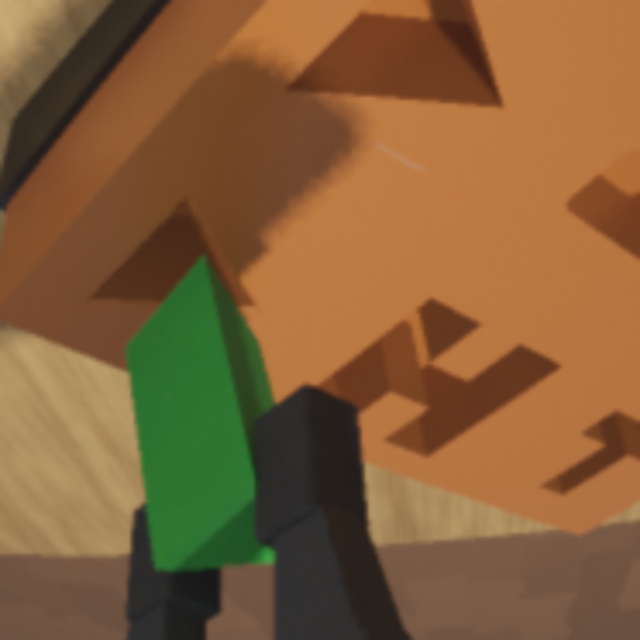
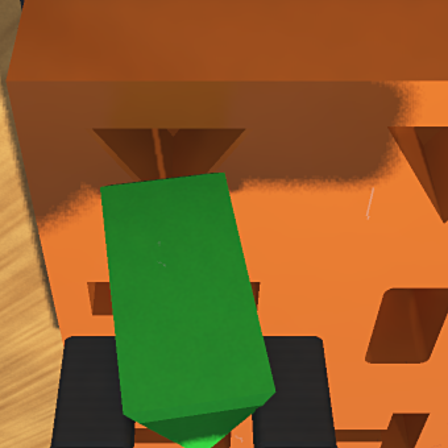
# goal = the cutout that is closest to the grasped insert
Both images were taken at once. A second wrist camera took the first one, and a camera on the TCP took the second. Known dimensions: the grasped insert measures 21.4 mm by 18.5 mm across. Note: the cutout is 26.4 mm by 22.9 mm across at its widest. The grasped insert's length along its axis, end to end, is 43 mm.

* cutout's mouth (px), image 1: (177, 274)
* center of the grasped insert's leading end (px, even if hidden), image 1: (195, 311)
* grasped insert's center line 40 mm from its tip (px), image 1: (240, 528)
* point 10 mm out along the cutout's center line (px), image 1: (178, 324)
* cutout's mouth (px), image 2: (169, 161)
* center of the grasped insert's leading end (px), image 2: (162, 196)
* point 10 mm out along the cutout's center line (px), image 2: (168, 205)
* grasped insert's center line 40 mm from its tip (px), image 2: (198, 412)
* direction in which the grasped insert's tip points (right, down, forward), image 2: [-0.15, -0.73, 0.66]
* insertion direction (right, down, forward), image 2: [0.00, -0.72, 0.69]
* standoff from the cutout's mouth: 5 mm
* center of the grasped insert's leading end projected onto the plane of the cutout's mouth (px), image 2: (163, 176)
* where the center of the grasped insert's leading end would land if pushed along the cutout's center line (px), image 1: (194, 288)
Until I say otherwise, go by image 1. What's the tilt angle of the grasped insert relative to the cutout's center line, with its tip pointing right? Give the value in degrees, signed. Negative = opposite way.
-6.8
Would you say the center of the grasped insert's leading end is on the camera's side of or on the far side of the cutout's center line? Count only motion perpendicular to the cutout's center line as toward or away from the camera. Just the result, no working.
far side
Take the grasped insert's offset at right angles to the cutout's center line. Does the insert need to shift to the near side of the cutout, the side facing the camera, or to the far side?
near
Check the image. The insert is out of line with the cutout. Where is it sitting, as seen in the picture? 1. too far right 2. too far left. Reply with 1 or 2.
1
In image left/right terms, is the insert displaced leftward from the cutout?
No
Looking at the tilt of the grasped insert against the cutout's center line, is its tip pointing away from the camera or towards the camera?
away
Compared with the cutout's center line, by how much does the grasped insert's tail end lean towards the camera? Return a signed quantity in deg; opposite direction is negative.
+6.0
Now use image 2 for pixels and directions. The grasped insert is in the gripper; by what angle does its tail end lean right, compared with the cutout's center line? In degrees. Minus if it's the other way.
+8.9
